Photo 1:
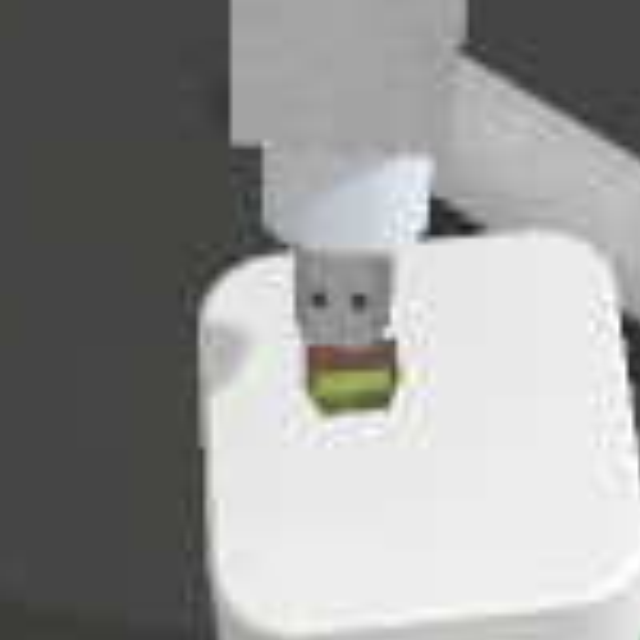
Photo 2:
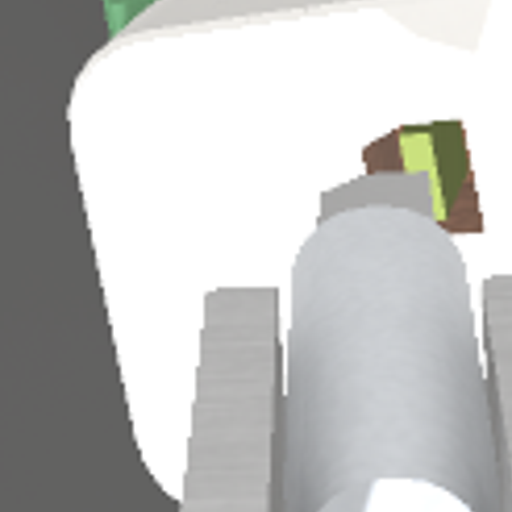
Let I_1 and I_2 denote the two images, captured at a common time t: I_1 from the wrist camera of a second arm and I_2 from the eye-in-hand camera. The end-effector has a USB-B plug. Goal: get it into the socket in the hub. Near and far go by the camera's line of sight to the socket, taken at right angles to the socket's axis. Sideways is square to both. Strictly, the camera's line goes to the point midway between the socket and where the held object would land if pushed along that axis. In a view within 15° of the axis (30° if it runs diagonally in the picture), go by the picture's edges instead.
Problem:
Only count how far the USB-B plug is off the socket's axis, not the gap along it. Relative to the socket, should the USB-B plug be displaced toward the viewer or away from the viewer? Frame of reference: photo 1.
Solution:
Away from the viewer
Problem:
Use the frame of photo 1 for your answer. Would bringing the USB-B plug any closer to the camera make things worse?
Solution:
Yes
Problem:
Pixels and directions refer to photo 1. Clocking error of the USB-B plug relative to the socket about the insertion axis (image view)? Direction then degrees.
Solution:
CW 8 deg
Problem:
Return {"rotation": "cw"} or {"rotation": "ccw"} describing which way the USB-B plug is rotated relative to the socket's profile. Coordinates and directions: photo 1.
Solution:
{"rotation": "cw"}
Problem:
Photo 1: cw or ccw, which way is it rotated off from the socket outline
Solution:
cw
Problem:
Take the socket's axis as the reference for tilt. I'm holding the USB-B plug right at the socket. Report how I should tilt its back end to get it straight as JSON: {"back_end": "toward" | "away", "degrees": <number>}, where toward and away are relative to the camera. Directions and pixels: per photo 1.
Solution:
{"back_end": "toward", "degrees": 11}
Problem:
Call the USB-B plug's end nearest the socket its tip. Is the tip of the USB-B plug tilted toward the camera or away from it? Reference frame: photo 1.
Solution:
toward
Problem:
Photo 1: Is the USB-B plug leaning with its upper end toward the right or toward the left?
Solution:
Its upper end is leaning toward the right.
